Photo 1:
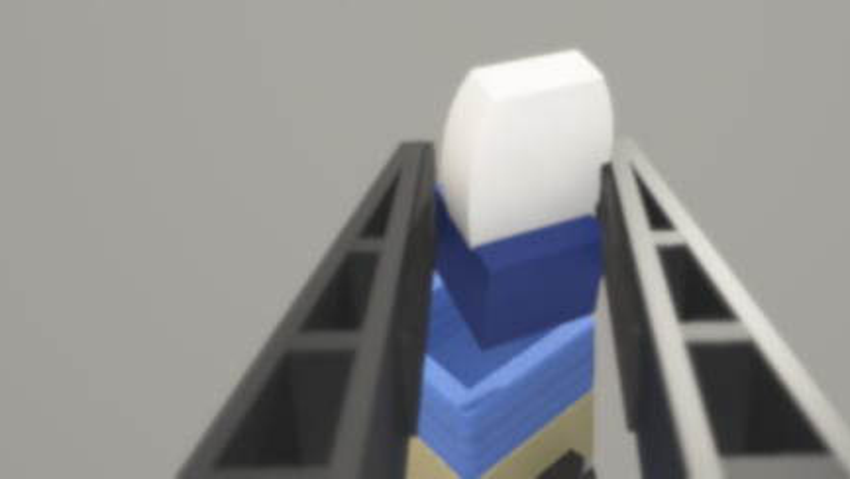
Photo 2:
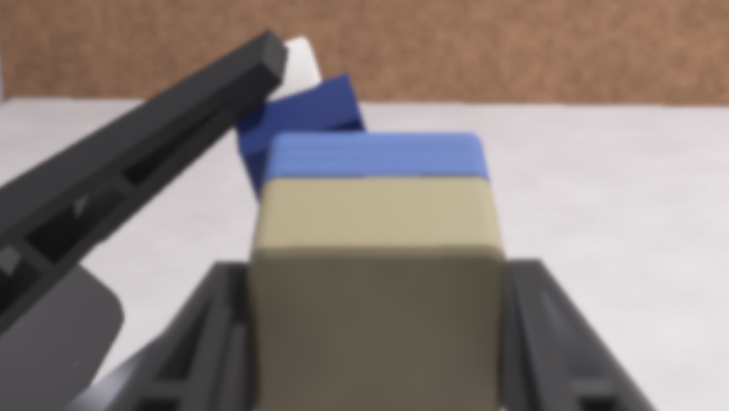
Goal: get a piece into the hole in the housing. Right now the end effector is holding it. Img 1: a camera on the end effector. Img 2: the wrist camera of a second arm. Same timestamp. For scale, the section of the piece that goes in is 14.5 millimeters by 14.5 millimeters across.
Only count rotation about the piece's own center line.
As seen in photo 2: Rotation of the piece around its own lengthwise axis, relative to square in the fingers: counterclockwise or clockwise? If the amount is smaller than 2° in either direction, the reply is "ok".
Clockwise

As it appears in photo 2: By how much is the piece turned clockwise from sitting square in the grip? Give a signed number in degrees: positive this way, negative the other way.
26.4

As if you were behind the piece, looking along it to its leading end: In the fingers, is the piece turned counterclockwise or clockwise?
Counterclockwise

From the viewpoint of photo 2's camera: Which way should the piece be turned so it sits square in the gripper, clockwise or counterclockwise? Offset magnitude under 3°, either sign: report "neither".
Counterclockwise
